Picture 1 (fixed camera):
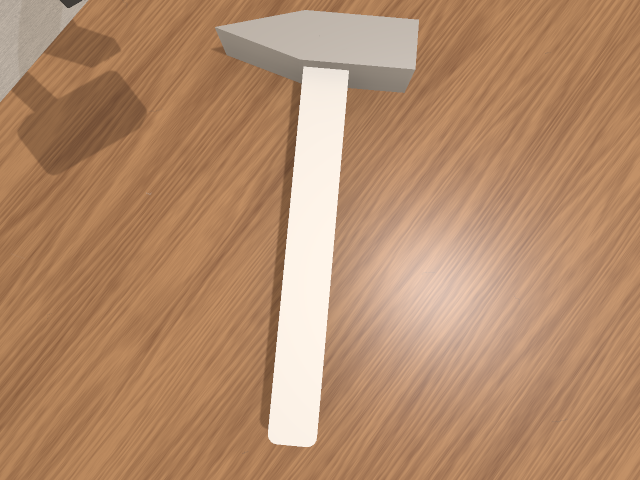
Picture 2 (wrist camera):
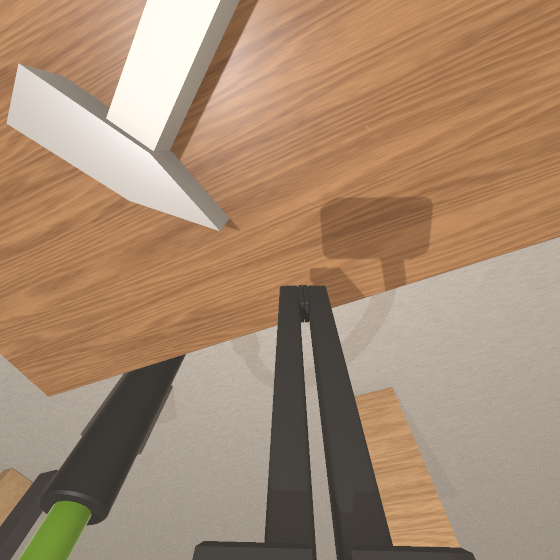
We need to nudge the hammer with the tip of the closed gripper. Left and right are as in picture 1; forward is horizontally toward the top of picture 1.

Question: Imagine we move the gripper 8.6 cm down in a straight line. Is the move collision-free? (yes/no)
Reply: no
